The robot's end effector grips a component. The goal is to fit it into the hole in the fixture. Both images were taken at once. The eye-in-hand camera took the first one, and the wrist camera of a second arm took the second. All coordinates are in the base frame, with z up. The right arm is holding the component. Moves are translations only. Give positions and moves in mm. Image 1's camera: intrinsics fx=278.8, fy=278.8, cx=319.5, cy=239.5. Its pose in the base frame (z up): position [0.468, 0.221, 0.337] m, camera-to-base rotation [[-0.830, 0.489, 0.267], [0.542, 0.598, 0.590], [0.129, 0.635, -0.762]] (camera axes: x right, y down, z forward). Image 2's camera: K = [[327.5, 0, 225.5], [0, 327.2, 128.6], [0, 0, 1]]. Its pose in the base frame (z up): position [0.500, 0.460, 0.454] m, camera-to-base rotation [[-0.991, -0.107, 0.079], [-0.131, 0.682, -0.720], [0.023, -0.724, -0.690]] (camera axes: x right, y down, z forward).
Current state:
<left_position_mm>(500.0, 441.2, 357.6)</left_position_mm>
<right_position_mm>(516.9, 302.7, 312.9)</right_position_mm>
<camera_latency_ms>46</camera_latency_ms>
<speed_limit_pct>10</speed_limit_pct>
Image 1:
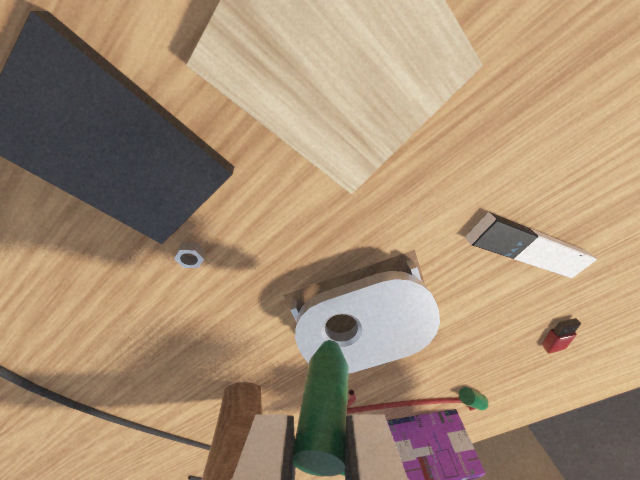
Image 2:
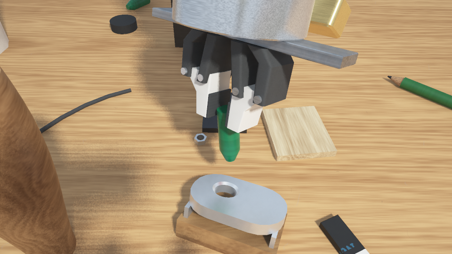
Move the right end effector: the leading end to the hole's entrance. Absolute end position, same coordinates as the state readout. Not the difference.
(517.7, 318.0, 298.7)
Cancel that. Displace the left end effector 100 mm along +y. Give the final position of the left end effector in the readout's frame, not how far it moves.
(500.0, 541.2, 357.6)
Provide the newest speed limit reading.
10%
